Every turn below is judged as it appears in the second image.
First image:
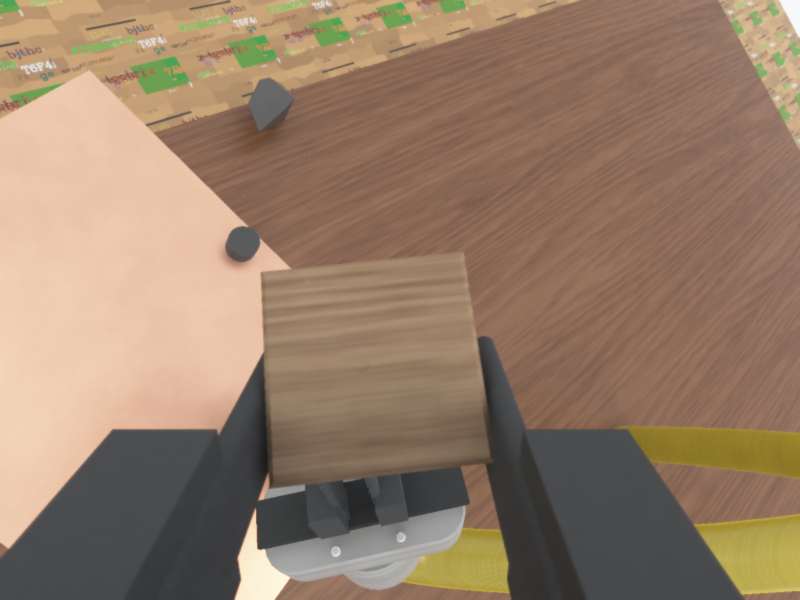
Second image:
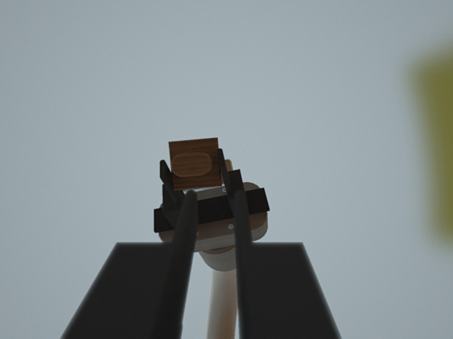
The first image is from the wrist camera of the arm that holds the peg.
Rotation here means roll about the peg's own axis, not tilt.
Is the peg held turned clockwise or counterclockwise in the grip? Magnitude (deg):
Clockwise, 6°
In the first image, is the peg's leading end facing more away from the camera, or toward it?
Away
